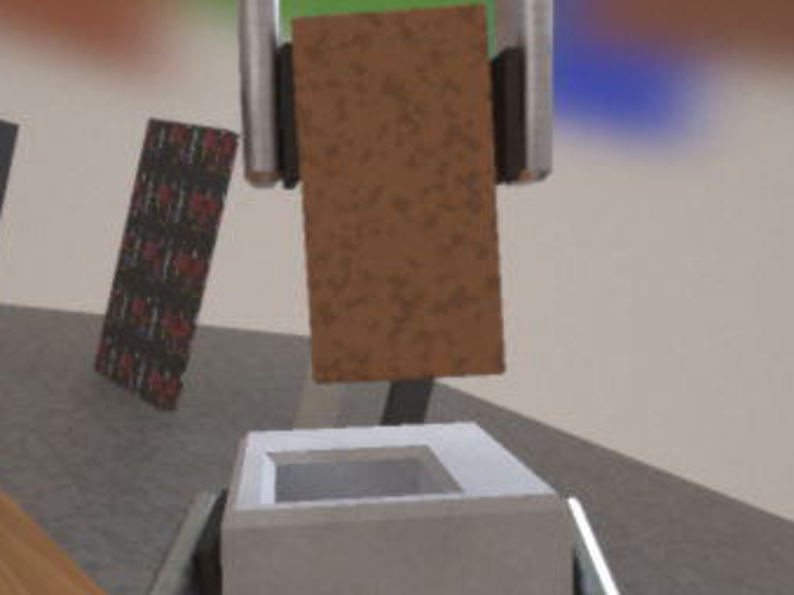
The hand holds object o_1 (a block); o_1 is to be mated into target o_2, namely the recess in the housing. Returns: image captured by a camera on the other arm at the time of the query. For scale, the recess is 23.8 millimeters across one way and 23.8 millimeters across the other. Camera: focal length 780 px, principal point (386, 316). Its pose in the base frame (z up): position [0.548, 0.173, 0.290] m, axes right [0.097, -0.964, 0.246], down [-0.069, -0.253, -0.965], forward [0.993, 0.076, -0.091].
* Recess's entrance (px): (354, 470)
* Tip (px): (410, 369)
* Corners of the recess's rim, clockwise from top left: (274, 454), (419, 447), (449, 489), (273, 499)
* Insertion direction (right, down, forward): [0.01, 1.00, 0.08]
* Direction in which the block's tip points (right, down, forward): [0.06, 1.00, 0.03]
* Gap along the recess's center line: 17 mm
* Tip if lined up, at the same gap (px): (352, 360)
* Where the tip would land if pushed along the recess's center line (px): (412, 490)

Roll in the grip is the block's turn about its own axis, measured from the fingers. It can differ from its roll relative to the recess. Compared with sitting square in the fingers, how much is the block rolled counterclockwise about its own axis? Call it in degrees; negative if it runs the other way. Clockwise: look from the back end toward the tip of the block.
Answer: -12

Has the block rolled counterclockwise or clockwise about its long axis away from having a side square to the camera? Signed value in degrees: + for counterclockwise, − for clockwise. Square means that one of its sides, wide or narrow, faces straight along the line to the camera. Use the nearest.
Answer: -1

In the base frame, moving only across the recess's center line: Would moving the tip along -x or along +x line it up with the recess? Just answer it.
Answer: +x

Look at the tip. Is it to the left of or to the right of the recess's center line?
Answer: Right

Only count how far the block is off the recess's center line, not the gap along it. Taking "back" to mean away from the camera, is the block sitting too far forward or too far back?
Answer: too far forward

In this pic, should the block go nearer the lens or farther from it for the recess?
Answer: Farther

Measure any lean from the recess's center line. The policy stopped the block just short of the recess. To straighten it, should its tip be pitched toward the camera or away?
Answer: Its tip should be pitched away from the camera.

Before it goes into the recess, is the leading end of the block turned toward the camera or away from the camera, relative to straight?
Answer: toward

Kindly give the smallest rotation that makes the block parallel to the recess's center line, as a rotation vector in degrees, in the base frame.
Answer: [3, -2, 1]

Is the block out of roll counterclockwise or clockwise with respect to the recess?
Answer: Clockwise

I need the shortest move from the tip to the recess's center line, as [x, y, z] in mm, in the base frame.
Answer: [9.6, 8.9, -2.3]

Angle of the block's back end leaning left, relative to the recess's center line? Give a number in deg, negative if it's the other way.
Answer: +3
